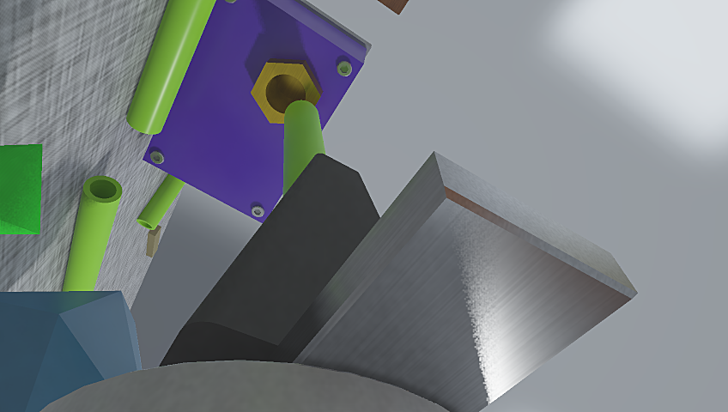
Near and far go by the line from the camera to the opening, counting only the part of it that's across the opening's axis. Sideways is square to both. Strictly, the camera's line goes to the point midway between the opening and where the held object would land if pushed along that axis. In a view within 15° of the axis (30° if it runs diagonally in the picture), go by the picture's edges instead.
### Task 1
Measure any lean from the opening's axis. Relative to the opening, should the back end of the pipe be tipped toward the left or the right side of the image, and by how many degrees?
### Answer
Toward the left side, 9 degrees
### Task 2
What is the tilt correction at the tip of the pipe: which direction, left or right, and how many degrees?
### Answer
Right, 9°
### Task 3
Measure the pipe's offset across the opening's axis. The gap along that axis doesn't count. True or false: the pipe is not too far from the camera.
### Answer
False
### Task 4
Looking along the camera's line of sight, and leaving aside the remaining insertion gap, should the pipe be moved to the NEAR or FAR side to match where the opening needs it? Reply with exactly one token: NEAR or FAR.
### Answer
NEAR
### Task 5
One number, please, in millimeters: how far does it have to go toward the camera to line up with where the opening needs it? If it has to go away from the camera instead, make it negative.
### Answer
+0.8 mm
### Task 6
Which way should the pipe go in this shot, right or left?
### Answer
It should go left.
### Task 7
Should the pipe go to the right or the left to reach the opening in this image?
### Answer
The left
